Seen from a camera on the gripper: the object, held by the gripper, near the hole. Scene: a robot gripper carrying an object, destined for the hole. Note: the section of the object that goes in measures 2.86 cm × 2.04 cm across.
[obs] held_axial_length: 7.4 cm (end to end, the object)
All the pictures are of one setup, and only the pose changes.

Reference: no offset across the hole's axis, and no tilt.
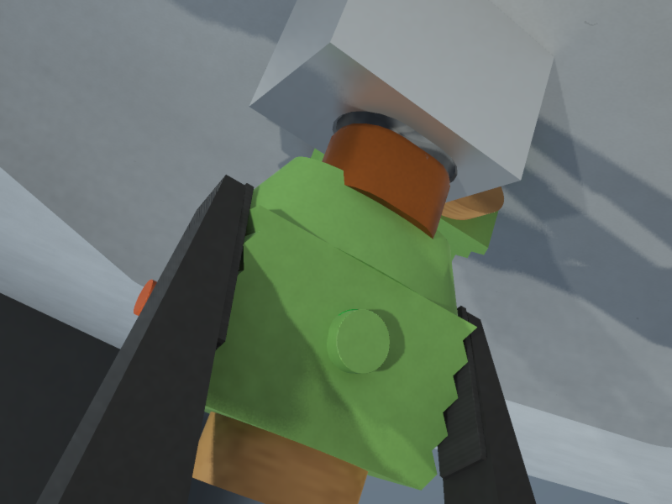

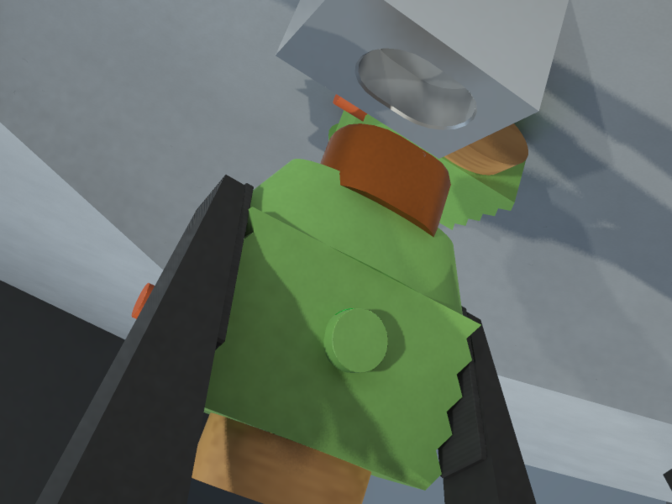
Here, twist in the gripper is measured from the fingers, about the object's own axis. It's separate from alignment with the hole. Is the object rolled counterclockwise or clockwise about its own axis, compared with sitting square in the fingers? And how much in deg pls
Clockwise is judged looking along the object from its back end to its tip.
4° counterclockwise
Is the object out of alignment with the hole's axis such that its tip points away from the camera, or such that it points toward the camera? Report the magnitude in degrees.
1° toward
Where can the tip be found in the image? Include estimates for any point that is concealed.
(391, 159)

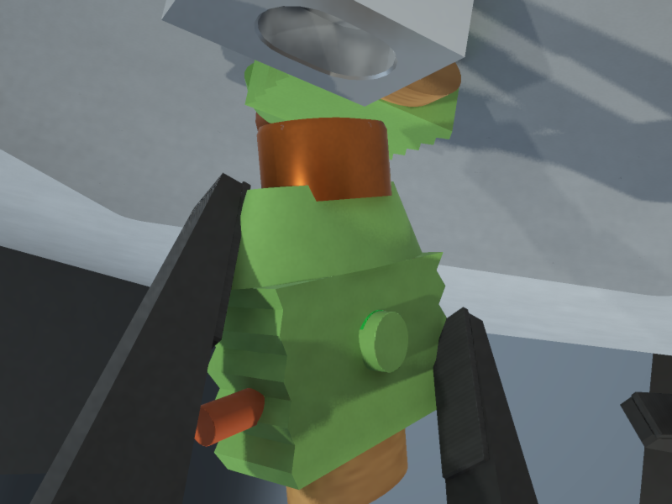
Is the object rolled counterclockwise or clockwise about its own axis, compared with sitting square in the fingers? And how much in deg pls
24° clockwise
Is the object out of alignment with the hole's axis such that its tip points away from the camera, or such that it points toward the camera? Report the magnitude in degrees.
14° toward
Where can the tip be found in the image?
(322, 125)

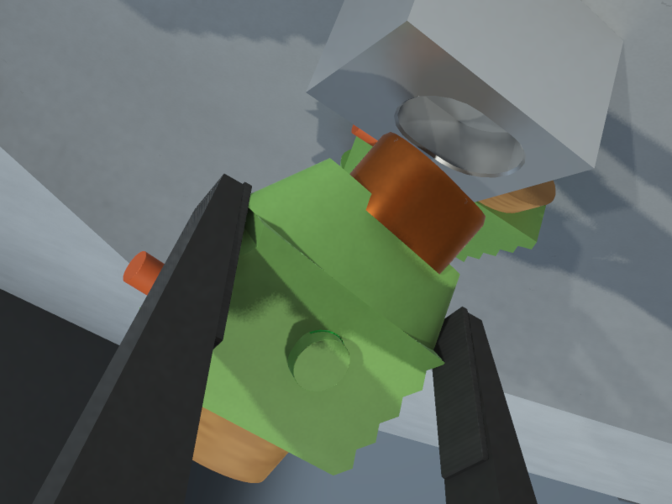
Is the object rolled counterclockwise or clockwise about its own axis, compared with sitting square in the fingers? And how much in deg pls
6° clockwise
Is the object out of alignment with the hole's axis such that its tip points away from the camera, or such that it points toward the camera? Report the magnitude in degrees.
21° toward
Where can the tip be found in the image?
(437, 176)

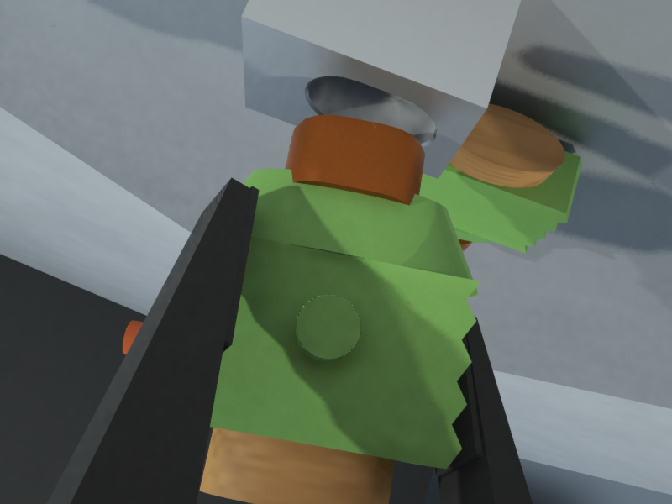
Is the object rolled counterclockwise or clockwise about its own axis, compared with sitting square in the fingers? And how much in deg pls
27° counterclockwise
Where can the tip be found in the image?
(359, 141)

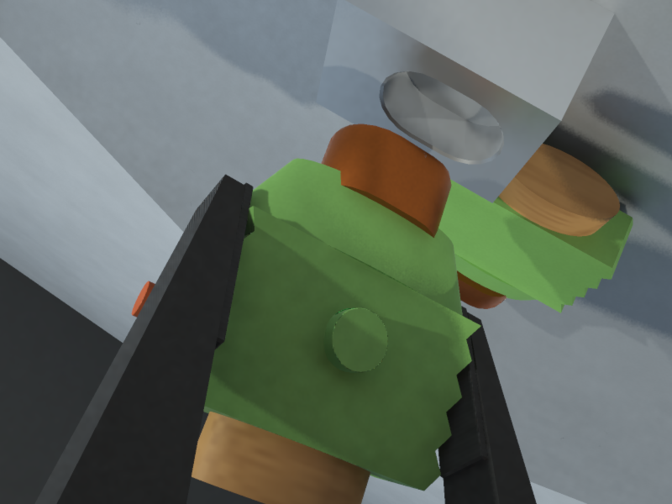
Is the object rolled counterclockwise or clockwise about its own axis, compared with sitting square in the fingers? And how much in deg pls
4° counterclockwise
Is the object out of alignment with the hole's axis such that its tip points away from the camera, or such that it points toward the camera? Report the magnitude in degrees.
4° toward
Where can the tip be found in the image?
(392, 159)

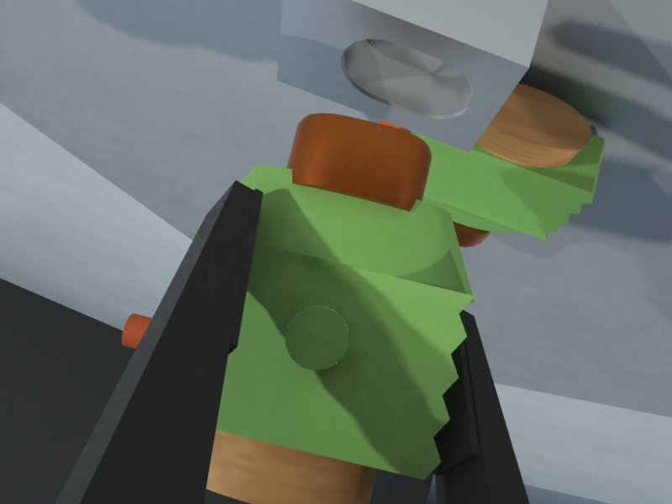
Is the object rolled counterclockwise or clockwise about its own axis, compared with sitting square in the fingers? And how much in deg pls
27° counterclockwise
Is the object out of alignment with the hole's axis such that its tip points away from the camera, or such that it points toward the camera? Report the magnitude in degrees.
11° toward
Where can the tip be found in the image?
(365, 137)
